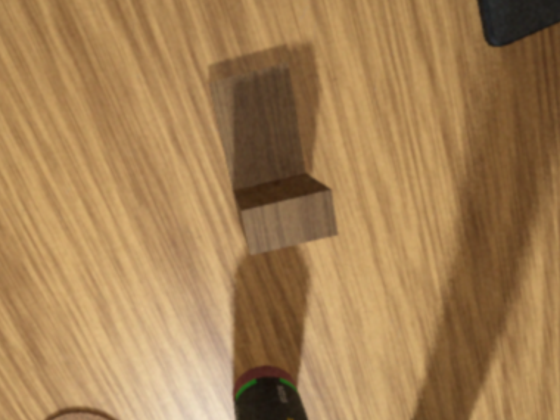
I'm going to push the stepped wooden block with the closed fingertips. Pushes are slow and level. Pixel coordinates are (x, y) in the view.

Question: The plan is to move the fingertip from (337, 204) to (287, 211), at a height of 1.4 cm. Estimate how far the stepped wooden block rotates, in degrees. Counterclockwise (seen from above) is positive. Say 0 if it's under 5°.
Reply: -26
